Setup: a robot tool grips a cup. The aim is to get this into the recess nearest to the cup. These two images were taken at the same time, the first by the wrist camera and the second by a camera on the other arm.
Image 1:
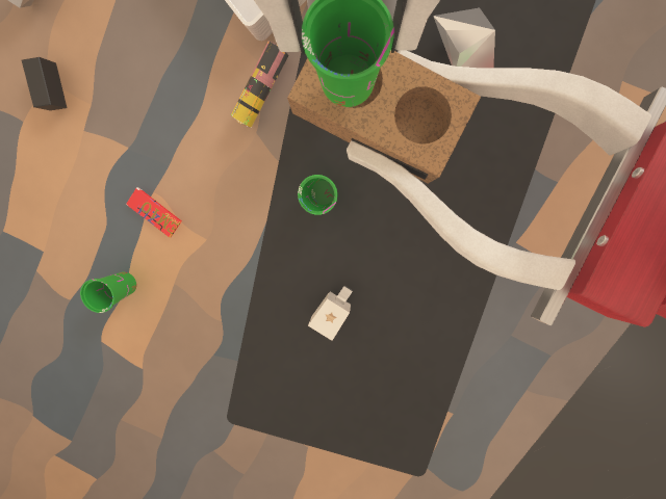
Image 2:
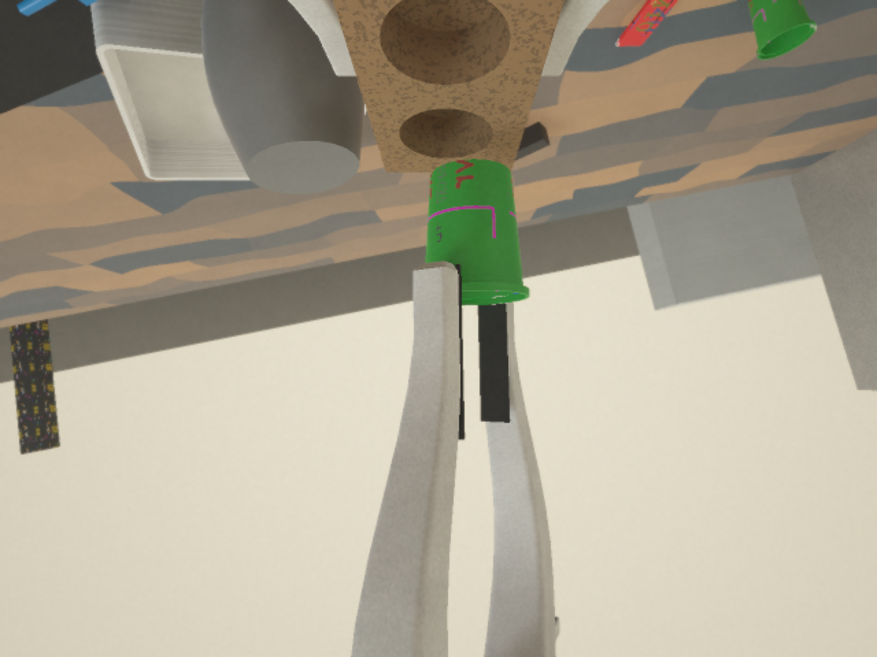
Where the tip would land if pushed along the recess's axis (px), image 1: [346, 92]
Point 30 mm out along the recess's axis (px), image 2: [446, 235]
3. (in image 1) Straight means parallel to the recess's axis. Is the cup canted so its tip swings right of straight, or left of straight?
Right
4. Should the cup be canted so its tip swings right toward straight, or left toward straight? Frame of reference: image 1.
Left
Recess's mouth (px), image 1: [354, 79]
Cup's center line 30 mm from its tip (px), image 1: [347, 41]
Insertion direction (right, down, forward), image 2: [0.00, -0.99, 0.13]
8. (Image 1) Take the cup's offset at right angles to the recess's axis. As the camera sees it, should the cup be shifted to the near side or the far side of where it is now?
the far side
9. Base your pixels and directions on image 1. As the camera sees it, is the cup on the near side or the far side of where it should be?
the near side
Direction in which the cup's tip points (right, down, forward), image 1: [0.02, -0.02, 1.00]
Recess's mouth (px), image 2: [446, 135]
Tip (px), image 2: [470, 177]
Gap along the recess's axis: 13 mm
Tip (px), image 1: [347, 80]
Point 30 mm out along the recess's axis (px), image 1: [358, 43]
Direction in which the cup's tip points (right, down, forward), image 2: [-0.02, -0.99, 0.10]
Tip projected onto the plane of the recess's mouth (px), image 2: [470, 136]
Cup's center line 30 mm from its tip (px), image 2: [473, 279]
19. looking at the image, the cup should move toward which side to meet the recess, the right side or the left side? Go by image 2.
the left side
